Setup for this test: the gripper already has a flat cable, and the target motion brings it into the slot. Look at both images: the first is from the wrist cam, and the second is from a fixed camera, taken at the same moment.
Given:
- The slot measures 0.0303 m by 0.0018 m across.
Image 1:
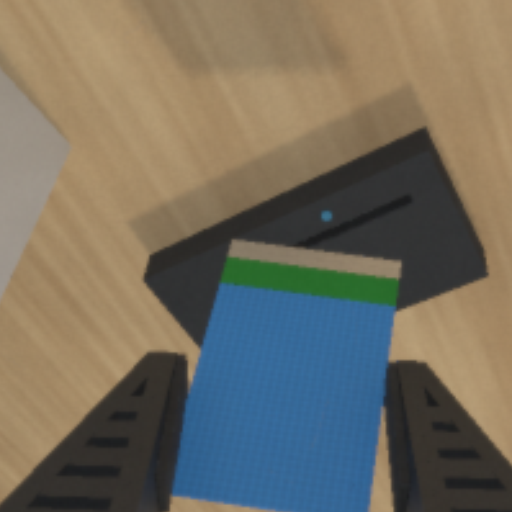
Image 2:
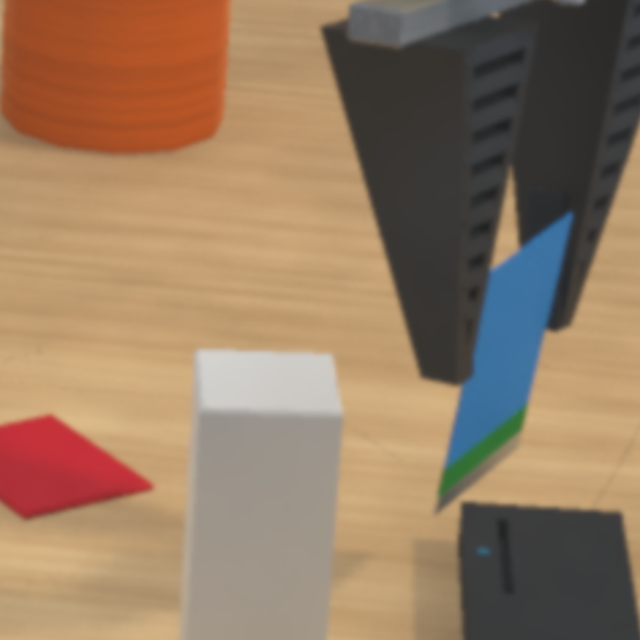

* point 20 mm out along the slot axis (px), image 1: (334, 298)
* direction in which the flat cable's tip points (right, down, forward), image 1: [0.15, -0.82, 0.54]
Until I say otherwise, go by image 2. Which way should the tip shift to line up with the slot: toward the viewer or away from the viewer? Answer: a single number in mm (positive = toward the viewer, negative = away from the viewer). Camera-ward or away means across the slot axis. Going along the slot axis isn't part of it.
-0.7
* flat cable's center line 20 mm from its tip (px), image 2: (497, 387)
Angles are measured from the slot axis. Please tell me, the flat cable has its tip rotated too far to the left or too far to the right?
Too far to the left.
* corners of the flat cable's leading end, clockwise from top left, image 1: (236, 239), (397, 261), (397, 263), (236, 242)
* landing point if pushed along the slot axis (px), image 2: (469, 552)
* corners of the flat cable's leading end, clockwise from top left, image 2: (434, 512), (514, 447), (516, 449), (437, 514)
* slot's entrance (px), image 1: (336, 231)
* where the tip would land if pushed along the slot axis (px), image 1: (319, 205)
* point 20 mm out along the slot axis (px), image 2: (514, 452)
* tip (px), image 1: (316, 251)
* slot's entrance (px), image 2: (505, 554)
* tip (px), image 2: (476, 480)
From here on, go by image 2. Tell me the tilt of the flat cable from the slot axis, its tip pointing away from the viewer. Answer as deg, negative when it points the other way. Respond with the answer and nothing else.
10
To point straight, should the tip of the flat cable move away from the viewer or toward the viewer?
toward
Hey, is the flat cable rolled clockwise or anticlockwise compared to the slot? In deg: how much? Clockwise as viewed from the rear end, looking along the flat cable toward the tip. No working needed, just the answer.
31 degrees clockwise
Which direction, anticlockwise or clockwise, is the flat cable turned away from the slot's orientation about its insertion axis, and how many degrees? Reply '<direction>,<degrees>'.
clockwise,31
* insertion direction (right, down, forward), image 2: [-0.06, 0.93, 0.37]
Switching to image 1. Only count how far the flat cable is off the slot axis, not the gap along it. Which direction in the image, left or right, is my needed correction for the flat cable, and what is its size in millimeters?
Right, 3.4 mm
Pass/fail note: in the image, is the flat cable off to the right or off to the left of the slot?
Off to the left
